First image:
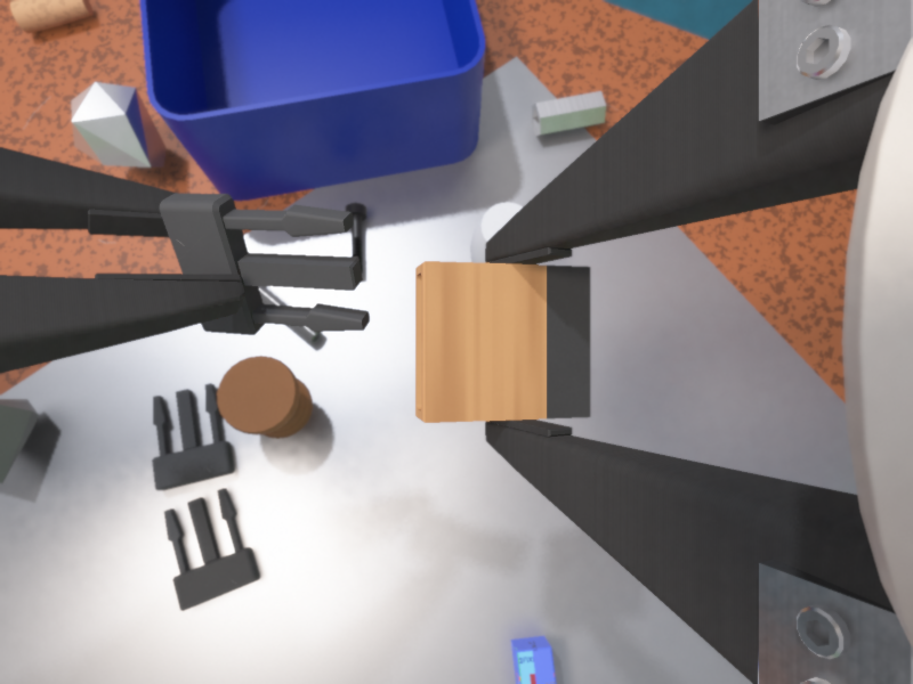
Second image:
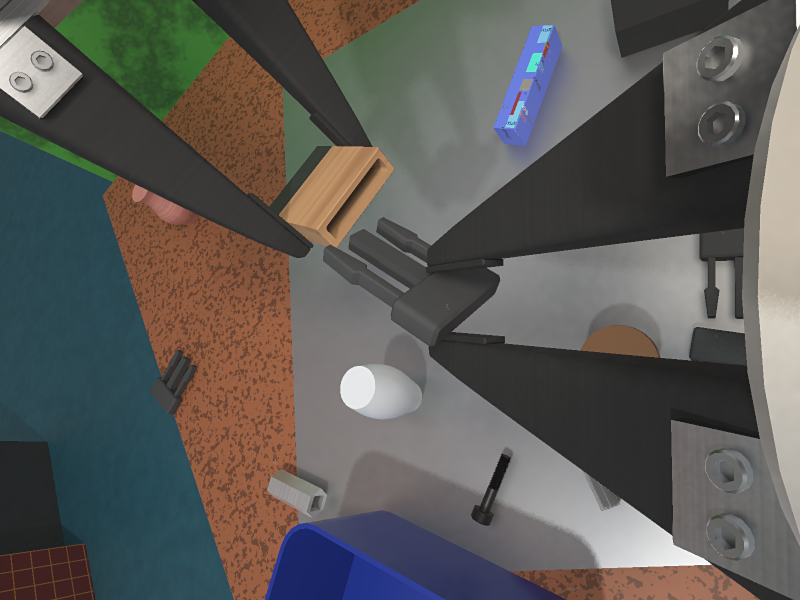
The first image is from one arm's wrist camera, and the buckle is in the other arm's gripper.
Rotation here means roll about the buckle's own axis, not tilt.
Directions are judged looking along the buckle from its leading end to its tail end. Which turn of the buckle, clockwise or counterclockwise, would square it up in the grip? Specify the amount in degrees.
Counterclockwise, 30.4°
